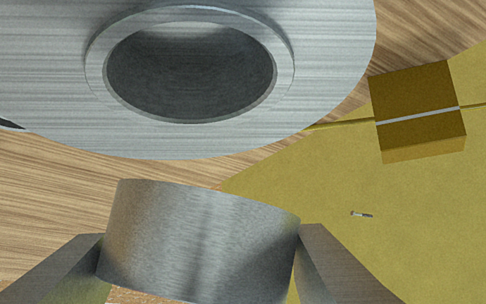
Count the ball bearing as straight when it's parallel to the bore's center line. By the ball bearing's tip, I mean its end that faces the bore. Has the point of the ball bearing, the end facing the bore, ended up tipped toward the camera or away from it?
Toward the camera

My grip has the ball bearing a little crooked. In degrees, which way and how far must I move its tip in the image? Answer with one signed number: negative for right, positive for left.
13°

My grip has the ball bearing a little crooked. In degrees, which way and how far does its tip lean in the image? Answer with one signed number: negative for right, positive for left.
-13°

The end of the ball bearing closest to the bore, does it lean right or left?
It leans right.

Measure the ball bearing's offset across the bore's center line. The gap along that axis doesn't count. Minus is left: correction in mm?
-4.4 mm

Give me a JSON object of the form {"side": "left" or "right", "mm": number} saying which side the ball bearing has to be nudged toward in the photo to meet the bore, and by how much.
{"side": "left", "mm": 4.4}
